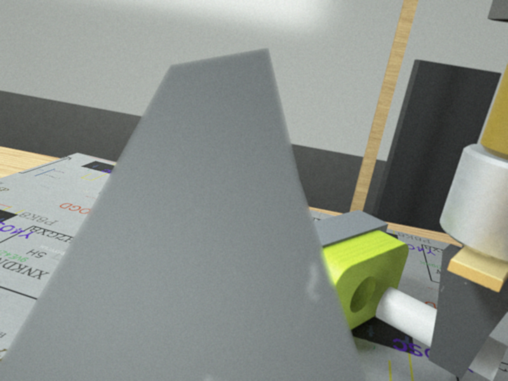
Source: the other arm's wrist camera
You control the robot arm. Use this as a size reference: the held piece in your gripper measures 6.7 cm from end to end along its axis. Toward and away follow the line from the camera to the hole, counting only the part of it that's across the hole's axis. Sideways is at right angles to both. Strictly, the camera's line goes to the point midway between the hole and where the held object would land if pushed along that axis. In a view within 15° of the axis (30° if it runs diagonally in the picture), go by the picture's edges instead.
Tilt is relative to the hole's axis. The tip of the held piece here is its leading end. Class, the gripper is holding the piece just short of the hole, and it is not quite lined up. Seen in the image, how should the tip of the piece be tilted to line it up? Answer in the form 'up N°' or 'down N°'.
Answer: up 4°
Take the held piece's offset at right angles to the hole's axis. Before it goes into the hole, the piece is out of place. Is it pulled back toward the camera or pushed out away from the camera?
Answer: Pushed out
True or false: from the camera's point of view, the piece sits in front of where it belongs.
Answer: False
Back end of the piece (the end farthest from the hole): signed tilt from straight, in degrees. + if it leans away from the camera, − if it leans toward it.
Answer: 6°
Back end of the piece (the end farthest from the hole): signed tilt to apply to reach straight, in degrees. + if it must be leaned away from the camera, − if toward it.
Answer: -6°
